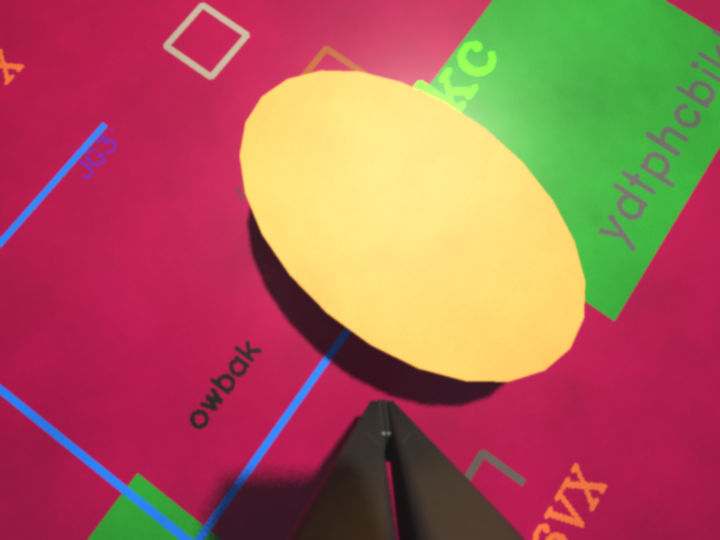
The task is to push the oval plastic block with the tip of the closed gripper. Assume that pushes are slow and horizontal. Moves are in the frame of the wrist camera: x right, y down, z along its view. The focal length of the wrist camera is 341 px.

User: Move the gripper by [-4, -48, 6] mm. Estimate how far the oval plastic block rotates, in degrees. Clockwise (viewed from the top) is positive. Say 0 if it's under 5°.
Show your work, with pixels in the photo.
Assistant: The push goes from [381, 411] to [370, 279].
In the photo, it goes mostly up.
The center of mass is at [402, 230]. Projected to the push's height, it's at [404, 226].
The push's line passes left of the center of mass.
Pushing up, left of the center of mass, turns it clockwise.
Answer: 7

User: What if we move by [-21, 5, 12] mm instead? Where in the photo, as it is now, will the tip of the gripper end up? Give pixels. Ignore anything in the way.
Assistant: [325, 410]

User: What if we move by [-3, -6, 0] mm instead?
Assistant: [373, 394]

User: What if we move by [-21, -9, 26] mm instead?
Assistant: [329, 367]

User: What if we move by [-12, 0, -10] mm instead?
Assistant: [346, 424]
